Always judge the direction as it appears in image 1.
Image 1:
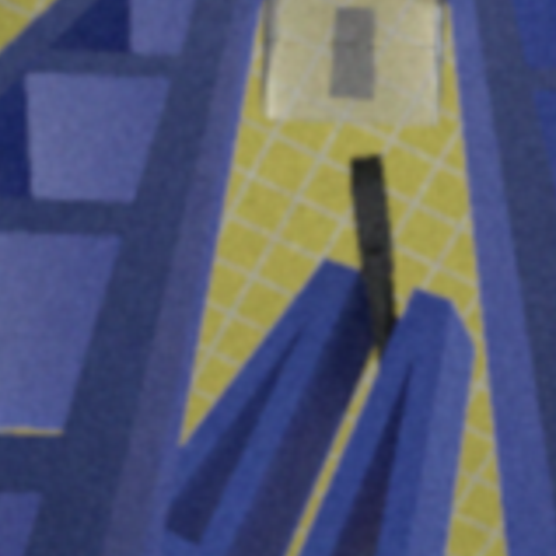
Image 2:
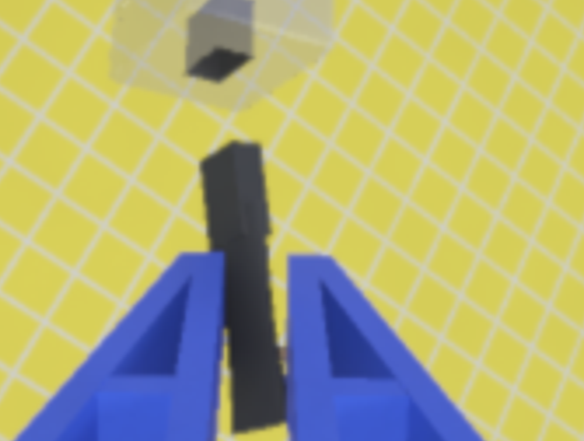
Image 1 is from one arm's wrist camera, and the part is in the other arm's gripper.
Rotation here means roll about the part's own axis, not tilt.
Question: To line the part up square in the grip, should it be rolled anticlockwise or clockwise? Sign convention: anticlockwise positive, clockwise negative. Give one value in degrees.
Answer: -31
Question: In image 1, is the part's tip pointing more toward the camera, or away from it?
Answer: toward
